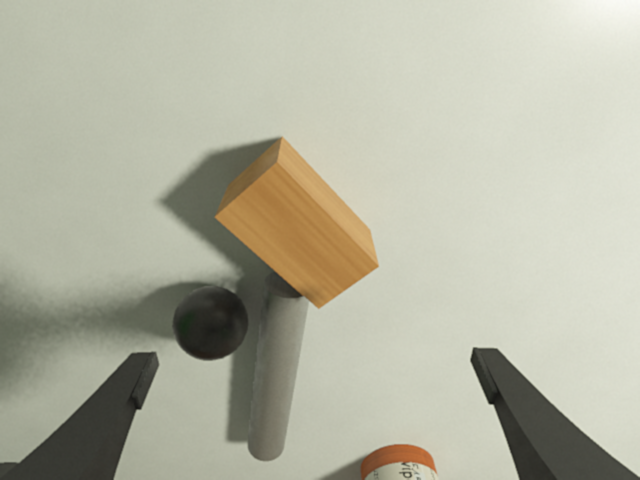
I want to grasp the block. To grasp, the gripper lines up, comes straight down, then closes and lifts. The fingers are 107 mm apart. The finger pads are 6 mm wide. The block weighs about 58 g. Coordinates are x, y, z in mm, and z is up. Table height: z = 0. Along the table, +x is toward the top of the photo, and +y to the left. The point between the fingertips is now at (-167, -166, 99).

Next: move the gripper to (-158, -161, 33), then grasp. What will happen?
It's held firmly, and lifts cleanly.

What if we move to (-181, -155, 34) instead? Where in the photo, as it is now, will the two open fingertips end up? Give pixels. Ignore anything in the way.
(180, 281) and (401, 278)

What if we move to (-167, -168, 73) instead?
(182, 309) and (454, 305)
